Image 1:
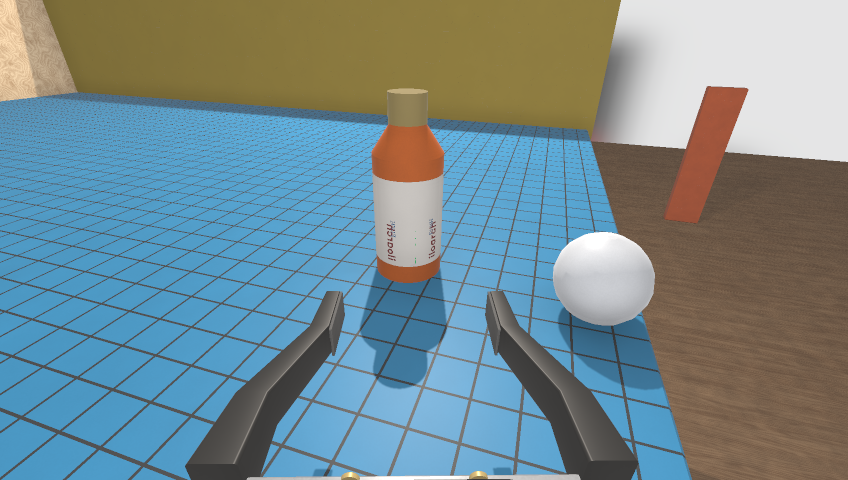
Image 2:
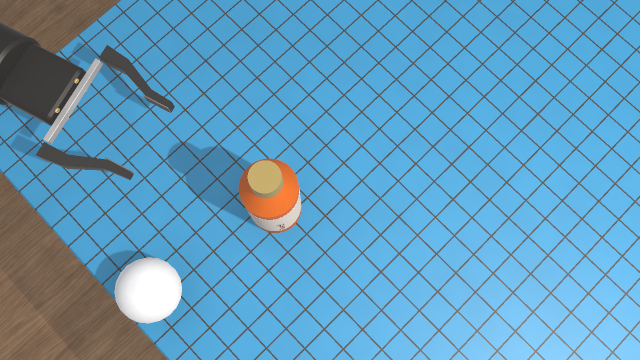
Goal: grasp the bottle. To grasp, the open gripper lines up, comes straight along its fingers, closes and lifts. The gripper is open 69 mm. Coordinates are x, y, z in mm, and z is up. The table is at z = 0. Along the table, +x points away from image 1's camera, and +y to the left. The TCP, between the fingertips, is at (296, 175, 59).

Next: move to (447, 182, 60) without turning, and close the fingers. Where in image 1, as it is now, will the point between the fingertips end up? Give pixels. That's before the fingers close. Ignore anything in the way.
(411, 189)

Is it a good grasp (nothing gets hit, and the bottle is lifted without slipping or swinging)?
Yes
